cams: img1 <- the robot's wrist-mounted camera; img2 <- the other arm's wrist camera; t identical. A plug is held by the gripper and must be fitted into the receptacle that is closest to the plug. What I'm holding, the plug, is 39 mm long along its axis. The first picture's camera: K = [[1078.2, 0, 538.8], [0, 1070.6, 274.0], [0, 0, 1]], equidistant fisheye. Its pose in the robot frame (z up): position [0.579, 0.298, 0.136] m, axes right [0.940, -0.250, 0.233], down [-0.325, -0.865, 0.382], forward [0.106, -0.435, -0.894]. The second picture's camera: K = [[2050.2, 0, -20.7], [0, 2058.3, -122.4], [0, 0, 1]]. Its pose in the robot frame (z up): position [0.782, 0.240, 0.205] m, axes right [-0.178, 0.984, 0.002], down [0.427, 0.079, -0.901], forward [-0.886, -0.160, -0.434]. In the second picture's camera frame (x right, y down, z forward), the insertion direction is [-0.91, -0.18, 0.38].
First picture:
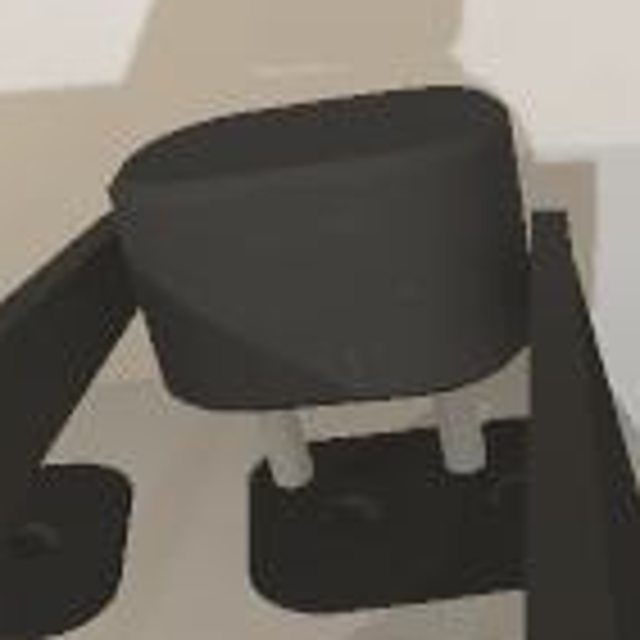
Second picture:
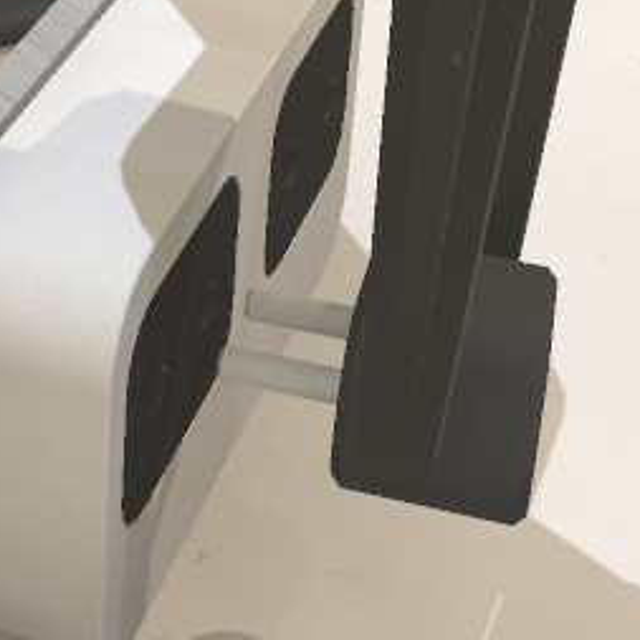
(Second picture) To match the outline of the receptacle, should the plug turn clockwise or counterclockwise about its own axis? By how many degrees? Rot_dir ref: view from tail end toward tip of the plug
13.5° counterclockwise
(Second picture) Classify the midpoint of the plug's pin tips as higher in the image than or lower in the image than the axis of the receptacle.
higher
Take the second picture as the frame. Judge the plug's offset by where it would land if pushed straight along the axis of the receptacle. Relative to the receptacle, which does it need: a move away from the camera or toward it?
toward
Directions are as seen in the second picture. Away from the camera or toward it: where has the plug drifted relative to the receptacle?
Away from it
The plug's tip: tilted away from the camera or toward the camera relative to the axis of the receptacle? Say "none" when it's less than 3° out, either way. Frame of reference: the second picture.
toward
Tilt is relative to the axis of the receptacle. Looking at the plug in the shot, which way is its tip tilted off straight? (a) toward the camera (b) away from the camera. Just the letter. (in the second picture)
a
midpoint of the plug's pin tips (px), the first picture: (379, 472)
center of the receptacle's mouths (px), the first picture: (435, 502)
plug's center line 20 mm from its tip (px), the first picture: (341, 308)
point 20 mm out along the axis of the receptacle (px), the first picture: (426, 341)
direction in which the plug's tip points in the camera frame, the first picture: [0.12, 0.90, 0.41]
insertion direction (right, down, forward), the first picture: [0.00, 0.92, 0.39]
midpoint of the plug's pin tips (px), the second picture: (234, 331)
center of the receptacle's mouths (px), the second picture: (184, 346)
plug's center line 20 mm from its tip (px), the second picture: (390, 363)
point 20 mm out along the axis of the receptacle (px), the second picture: (337, 390)
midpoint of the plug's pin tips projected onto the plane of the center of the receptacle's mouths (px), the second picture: (199, 321)
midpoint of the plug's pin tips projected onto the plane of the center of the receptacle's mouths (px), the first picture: (383, 507)
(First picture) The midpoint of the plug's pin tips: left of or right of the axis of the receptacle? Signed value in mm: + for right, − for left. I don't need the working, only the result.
-6
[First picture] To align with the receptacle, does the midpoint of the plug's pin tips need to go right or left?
right
